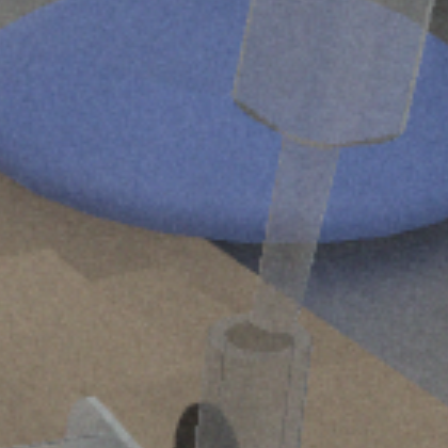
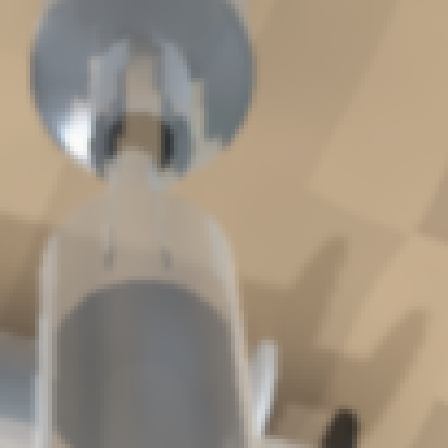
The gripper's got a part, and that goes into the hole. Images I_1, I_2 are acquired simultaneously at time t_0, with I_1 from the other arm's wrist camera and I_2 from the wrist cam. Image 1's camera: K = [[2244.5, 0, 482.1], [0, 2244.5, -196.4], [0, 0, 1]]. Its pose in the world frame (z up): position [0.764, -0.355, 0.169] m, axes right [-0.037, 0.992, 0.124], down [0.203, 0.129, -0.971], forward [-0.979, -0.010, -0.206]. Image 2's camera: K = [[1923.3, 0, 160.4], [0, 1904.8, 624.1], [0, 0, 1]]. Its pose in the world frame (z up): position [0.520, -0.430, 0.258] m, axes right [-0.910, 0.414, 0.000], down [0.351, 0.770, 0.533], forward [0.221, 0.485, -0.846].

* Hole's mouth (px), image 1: (260, 336)
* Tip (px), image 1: (273, 322)
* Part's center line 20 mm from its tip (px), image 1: (311, 142)
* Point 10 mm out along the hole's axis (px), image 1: (270, 247)
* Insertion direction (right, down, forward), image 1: [-0.12, 0.97, 0.21]
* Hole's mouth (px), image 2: (140, 146)
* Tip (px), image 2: (132, 170)
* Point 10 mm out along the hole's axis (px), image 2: (139, 178)
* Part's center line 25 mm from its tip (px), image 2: (138, 282)
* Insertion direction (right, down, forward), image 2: [0.00, -0.53, 0.85]
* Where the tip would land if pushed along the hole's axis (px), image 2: (133, 162)
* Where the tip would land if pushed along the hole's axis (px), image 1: (270, 344)
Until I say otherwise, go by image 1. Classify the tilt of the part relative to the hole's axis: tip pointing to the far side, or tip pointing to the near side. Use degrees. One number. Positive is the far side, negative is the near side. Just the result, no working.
+1
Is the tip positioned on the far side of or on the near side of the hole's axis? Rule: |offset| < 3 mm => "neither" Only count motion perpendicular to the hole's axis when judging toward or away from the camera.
neither
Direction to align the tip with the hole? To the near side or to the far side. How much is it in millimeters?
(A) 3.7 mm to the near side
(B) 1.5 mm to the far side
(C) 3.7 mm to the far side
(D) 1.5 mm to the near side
B
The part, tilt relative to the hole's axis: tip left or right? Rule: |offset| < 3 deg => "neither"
Left
